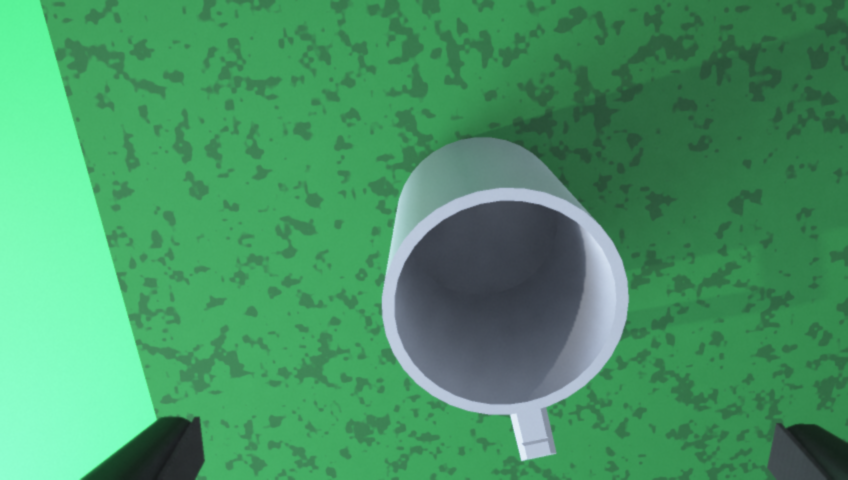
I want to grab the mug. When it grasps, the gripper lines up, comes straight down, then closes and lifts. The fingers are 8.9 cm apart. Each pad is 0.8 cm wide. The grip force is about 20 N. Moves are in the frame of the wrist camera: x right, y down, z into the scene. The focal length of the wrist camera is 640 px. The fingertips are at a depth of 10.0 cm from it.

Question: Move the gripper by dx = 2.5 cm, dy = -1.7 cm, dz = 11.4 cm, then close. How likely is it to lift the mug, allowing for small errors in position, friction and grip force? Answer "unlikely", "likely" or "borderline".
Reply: borderline

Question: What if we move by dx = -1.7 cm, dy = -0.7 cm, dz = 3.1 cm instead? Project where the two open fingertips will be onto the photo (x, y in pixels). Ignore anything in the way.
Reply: (172, 358) and (605, 363)
